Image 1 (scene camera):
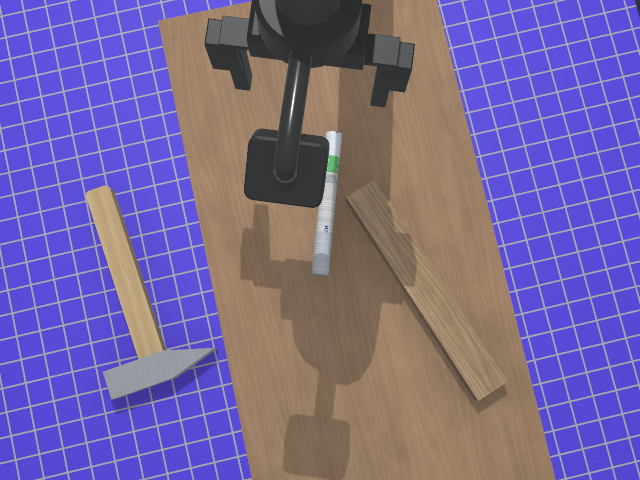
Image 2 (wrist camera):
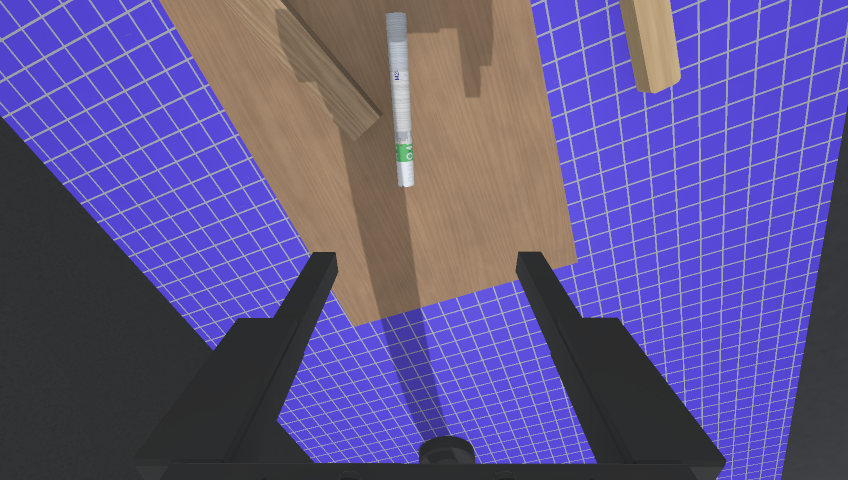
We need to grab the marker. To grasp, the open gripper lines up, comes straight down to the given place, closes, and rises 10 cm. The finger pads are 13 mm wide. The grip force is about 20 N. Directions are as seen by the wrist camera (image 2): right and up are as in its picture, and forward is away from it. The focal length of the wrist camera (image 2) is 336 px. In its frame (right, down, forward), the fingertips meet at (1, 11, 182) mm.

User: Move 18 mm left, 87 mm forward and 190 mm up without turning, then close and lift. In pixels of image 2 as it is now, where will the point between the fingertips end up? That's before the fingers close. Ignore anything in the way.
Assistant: (403, 16)

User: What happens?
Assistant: It's held firmly, and lifts cleanly.

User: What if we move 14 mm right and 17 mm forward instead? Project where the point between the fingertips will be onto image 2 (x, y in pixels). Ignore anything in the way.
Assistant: (449, 259)

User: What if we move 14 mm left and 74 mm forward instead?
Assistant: (407, 254)

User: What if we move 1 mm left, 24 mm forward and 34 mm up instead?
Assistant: (425, 203)

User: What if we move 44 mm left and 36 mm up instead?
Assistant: (344, 194)

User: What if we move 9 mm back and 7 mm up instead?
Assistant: (426, 248)

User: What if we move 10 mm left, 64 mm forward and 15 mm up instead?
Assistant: (413, 235)

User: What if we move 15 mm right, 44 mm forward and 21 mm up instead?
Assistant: (448, 225)

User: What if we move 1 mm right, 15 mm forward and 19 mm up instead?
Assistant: (428, 227)
